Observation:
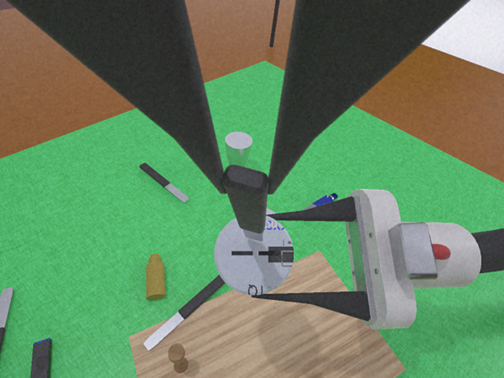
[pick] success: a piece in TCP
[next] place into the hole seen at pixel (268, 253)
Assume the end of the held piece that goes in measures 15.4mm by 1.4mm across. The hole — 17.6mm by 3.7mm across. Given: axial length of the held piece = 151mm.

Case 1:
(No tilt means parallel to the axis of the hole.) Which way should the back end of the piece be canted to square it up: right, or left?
It should be canted right.
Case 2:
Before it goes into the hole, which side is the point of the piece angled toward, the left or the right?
It's angled toward the right.
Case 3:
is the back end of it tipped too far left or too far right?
left
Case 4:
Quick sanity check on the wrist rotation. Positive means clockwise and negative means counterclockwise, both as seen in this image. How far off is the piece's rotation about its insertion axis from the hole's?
16°
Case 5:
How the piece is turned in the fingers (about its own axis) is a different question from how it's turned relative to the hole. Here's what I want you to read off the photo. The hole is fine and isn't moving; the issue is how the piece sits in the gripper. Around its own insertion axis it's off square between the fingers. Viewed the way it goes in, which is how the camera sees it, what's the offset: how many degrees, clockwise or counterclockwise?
16 degrees clockwise
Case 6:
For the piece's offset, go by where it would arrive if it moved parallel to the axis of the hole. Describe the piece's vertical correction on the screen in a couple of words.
Move it down
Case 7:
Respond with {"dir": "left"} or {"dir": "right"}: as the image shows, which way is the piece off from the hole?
{"dir": "left"}
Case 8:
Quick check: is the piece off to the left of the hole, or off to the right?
It's off to the left.
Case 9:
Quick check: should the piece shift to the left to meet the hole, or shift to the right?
It should shift to the right.
